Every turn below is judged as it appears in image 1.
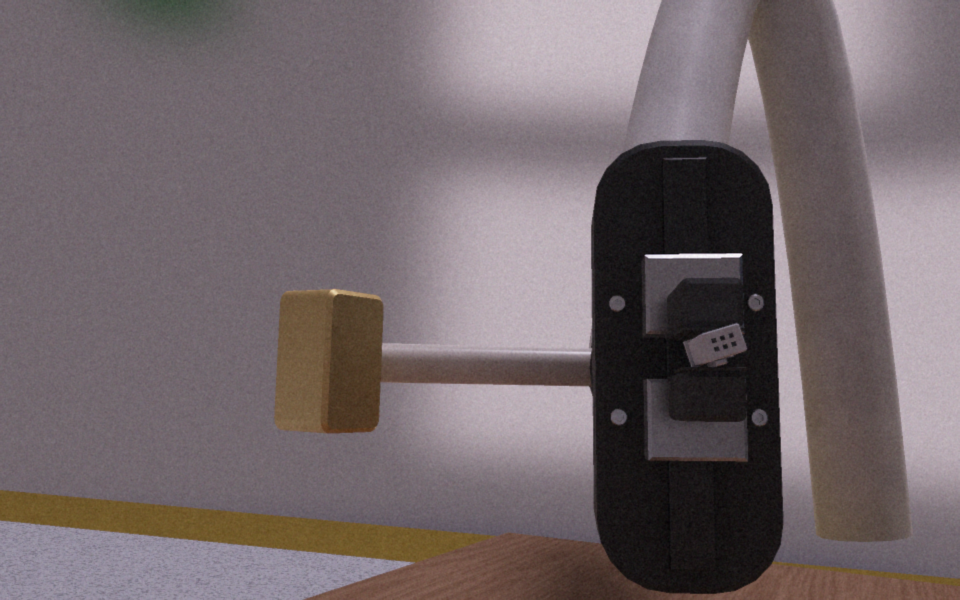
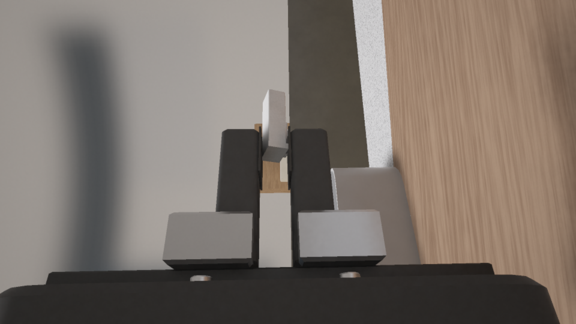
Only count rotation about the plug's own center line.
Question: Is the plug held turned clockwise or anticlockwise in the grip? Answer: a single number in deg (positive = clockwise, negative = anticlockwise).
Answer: -16.6
